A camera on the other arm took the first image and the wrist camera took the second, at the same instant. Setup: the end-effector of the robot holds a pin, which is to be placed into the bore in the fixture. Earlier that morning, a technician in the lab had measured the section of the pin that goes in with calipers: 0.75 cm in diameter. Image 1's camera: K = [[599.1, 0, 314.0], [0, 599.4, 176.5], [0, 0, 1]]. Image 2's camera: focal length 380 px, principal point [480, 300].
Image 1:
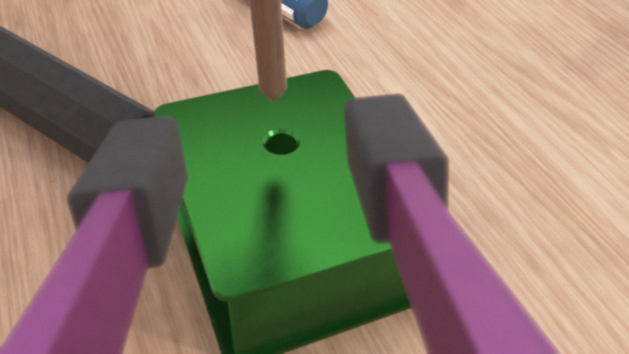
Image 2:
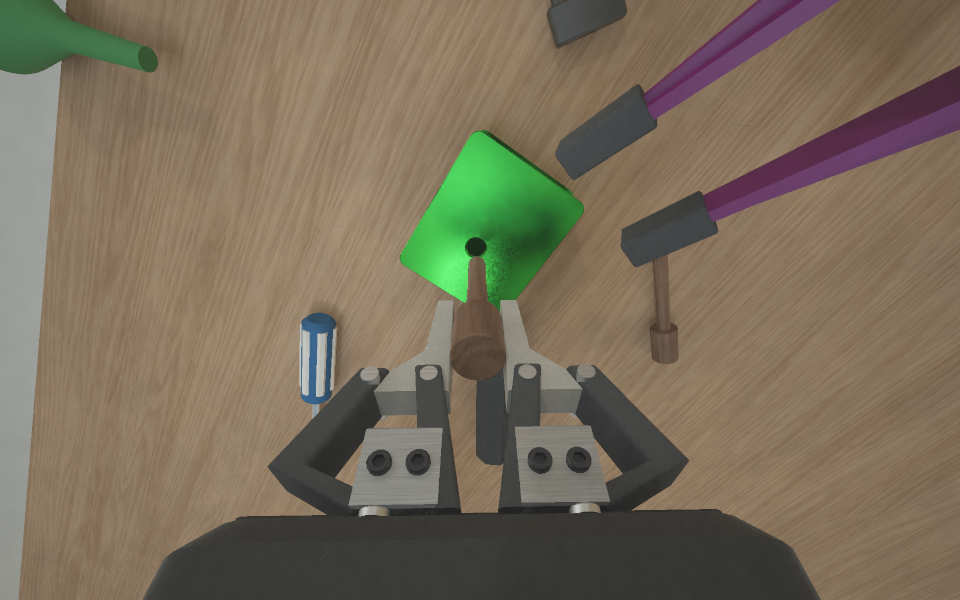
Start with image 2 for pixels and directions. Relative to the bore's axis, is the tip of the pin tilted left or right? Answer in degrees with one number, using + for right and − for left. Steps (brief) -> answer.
Tip at [476, 261]
50 mm back along its center line: [477, 309]
If it were straight, that would be at [464, 308]
The difference has a component of 12.5 px right
At about 2.97 px/mm, that's 12.5 / 2.97 = 4.2 mm
Its rear end leans asin(4.2 / 50) = 5° that way, so its tip points left
Answer: -5
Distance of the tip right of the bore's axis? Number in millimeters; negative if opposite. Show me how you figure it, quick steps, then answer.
Tip at [476, 261], bore at [475, 248]
Gap along the axis ≈ 16.6 mm
Pushed straight in, it lands at [479, 250]
Its miss has a component of 4.1 px right
Scale that way ≈ 2.02 px/mm
Offset = 4.1 / 2.02 = 2.0 mm
Answer: 2.0
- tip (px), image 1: [274, 99]
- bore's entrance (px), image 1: [281, 141]
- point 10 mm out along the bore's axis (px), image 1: [281, 115]
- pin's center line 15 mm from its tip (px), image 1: [270, 55]
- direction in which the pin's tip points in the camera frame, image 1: [0.01, 0.64, 0.77]
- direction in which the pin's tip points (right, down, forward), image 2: [-0.01, -0.42, 0.91]
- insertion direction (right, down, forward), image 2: [0.07, -0.41, 0.91]
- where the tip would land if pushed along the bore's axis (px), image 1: [274, 143]
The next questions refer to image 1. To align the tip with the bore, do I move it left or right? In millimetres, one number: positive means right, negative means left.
1.9
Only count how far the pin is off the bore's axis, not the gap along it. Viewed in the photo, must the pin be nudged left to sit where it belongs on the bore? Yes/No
No
